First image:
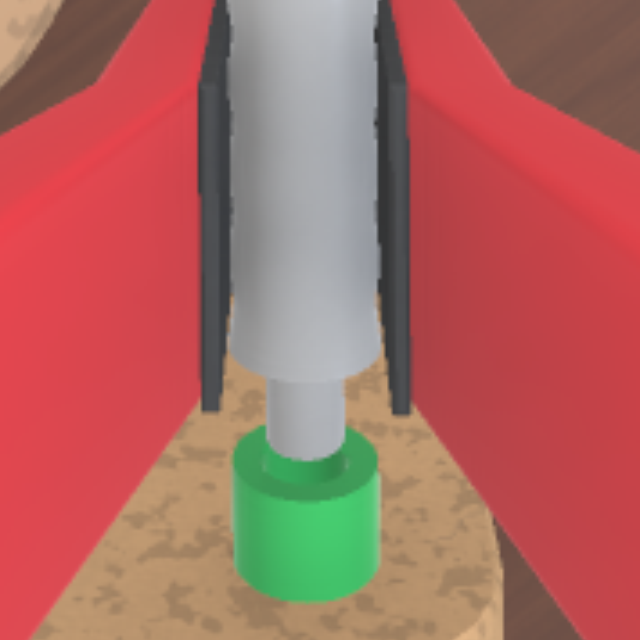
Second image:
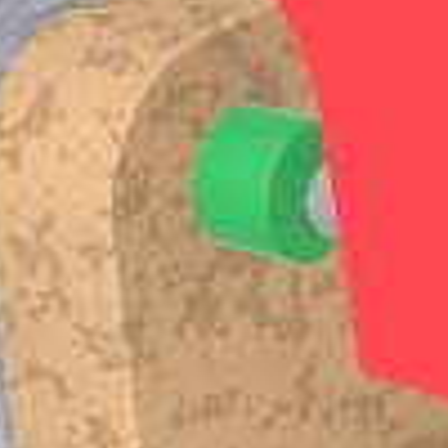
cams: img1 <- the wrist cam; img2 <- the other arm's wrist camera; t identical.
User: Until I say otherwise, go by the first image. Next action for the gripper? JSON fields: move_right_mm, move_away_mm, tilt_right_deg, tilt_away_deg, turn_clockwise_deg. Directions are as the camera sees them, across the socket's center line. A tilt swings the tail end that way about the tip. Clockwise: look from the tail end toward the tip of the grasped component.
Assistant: {"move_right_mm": 0.0, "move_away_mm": 0.1, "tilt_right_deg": 0, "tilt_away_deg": 0, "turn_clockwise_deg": 0}
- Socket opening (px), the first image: (305, 457)
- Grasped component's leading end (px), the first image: (305, 439)
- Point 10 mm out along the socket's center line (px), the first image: (303, 312)
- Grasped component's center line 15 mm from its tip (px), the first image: (303, 220)
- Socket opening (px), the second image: (316, 192)
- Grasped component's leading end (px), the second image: (331, 195)
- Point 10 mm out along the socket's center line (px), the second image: (435, 220)
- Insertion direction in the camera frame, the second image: [-0.82, -0.16, 0.54]
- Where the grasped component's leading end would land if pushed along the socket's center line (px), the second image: (316, 191)
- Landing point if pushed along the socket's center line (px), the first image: (305, 458)

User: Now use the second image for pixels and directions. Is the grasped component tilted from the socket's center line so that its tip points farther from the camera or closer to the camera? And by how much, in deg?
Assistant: 0°
